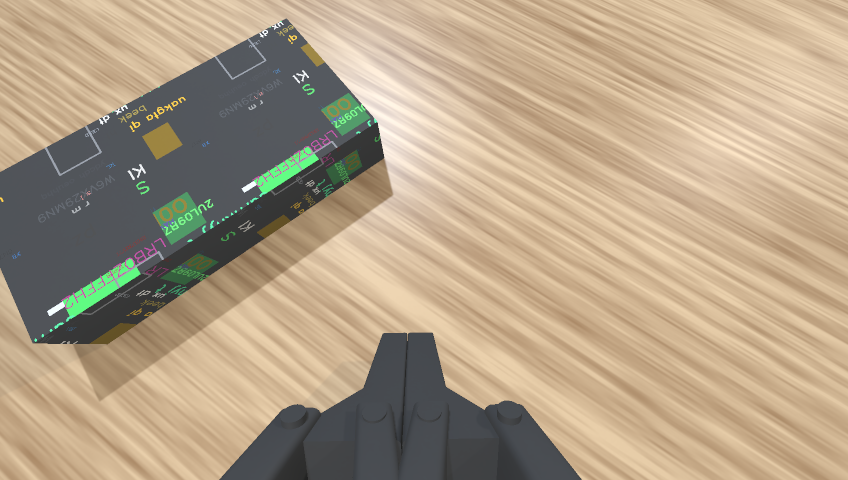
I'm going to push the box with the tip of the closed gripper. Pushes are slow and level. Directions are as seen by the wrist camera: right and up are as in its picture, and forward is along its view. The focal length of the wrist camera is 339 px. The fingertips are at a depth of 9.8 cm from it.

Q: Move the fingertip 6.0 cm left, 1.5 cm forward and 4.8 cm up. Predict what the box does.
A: It slides along with almost no turn.

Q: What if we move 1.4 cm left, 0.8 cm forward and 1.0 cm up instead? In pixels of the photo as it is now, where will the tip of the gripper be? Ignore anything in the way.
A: (366, 315)
